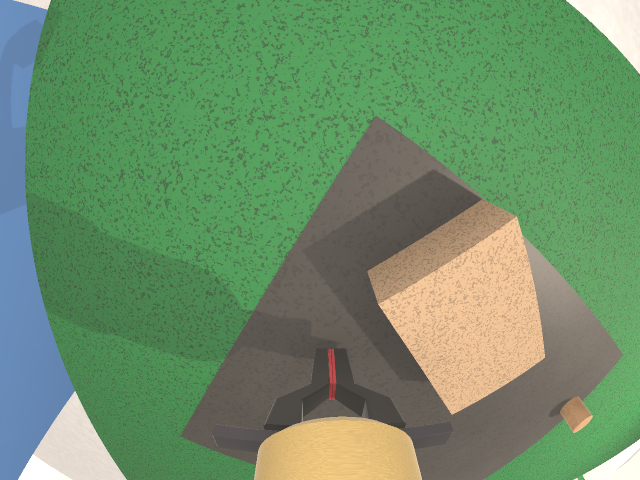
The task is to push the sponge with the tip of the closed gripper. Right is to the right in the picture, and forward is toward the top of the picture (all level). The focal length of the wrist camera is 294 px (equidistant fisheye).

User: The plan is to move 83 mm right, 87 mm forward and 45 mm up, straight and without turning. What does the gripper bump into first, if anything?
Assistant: The sponge

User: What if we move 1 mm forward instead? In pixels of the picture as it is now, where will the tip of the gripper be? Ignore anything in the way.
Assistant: [330, 355]
